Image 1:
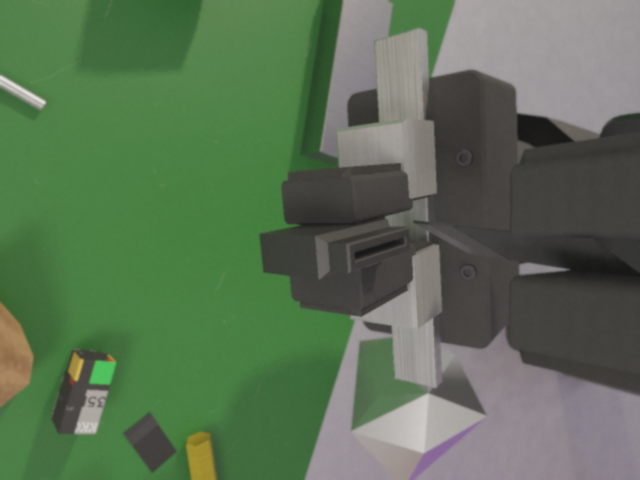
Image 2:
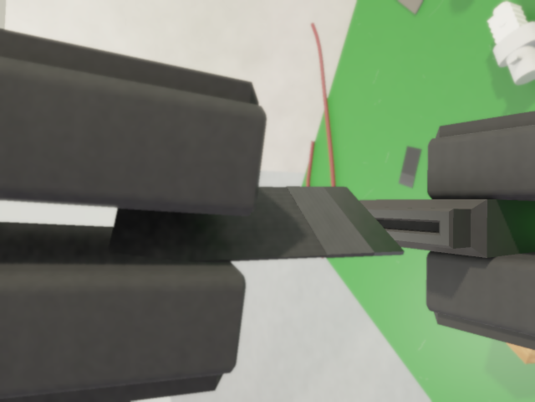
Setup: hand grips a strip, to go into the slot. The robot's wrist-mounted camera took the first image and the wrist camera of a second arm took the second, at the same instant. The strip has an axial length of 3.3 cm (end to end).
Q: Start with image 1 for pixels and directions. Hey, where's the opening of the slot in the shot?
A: (382, 248)

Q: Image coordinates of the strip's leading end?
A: (442, 237)

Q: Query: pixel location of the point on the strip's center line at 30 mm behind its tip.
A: (599, 259)

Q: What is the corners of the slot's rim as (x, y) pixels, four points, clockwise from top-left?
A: (355, 252), (405, 237), (405, 244), (355, 260)

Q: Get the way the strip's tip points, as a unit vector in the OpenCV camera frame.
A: [-0.50, -0.11, 0.86]

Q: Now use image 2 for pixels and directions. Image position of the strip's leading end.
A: (371, 216)

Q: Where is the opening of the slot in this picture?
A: (387, 224)

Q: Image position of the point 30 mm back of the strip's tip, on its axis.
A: (144, 219)

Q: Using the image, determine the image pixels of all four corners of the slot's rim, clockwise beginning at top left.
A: (348, 217), (438, 222), (438, 233), (348, 226)

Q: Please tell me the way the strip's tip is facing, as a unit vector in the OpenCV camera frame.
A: [0.97, 0.00, 0.26]

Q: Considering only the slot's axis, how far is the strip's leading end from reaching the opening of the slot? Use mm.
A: 10.6 mm

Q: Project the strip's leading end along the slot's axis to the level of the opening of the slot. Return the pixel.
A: (418, 215)

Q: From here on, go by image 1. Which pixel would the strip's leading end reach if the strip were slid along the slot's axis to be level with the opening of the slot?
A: (397, 235)

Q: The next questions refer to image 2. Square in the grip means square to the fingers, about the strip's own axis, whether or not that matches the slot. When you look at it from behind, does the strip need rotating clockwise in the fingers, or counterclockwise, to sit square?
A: counterclockwise

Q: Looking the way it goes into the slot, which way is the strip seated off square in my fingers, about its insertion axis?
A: Clockwise

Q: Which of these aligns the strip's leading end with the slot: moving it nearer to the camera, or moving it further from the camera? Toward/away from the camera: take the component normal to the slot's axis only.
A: Further

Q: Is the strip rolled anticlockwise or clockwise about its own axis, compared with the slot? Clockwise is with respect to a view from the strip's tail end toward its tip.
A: Clockwise

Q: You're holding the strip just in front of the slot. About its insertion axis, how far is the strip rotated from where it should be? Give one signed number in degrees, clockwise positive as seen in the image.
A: +29°

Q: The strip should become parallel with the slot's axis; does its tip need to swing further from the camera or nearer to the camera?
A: Further

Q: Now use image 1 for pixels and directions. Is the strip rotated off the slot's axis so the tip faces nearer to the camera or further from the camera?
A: Further

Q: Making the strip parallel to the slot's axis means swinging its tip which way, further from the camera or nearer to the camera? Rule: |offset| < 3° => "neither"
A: Nearer

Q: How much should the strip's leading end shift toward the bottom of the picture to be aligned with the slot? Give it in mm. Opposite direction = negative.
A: 2.7

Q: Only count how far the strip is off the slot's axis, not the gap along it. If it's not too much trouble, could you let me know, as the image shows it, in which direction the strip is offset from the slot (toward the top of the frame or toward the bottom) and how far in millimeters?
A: Toward the top of the frame, 2.7 mm
